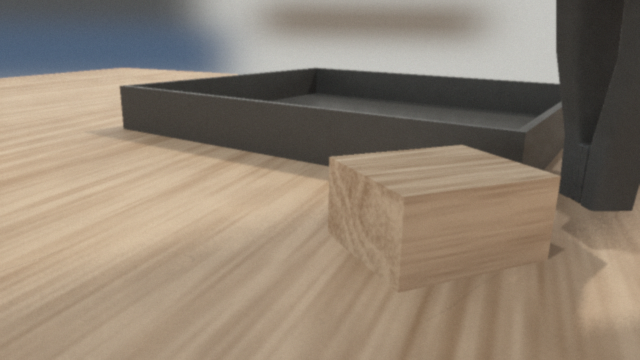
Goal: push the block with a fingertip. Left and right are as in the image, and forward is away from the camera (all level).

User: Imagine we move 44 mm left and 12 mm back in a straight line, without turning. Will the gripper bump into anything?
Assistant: Yes
